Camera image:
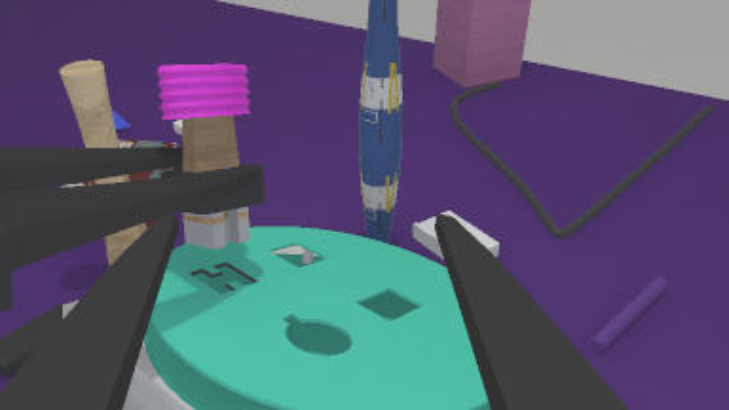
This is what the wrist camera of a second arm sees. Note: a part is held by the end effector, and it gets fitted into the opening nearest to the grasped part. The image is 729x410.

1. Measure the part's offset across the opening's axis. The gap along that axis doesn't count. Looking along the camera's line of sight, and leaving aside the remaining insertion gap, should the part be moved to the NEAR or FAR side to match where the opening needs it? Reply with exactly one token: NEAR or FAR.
NEAR

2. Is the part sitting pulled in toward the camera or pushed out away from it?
Pushed out away from the camera, 2.6 mm.

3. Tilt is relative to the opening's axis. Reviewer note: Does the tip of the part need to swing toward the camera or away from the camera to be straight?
The tip needs to swing 11.6° away from the camera.

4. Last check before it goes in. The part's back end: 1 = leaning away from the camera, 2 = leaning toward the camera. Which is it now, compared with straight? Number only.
1

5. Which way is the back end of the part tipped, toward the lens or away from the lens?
Away from the lens

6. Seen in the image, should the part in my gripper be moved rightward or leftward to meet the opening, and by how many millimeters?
Rightward, 4.0 mm

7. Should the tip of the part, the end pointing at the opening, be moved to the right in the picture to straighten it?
No

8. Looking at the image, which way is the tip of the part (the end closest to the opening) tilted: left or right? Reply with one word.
right

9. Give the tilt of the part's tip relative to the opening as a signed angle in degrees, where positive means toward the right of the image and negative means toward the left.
+10.6°
